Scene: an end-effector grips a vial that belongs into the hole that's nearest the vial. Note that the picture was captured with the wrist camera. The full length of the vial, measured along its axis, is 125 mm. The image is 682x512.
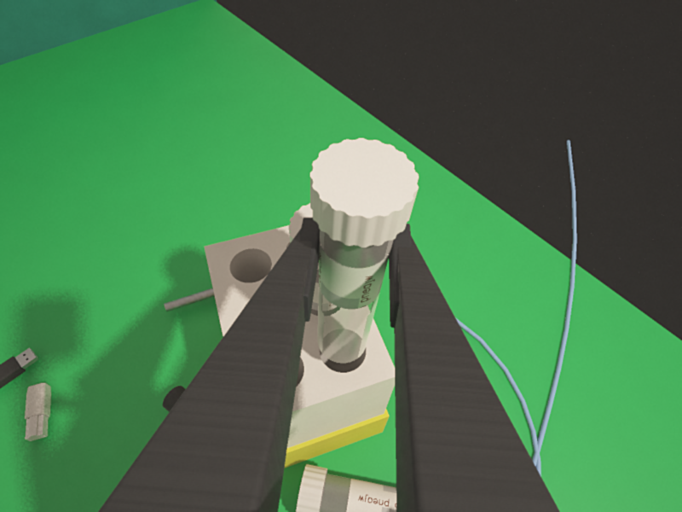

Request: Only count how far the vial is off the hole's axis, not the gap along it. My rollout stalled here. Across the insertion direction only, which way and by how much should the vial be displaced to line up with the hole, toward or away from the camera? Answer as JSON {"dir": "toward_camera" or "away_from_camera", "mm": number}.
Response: {"dir": "away_from_camera", "mm": 2.1}

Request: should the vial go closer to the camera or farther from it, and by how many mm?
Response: farther from the camera, 2.1 mm

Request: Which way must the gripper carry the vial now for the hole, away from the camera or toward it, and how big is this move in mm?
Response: Away from the camera, 2.1 mm.

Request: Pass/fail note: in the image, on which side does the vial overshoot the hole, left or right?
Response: Left

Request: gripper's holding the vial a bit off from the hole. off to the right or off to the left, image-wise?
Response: to the left

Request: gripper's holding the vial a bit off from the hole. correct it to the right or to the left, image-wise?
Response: to the right

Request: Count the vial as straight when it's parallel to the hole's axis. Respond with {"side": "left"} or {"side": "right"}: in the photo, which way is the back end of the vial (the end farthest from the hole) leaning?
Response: {"side": "right"}
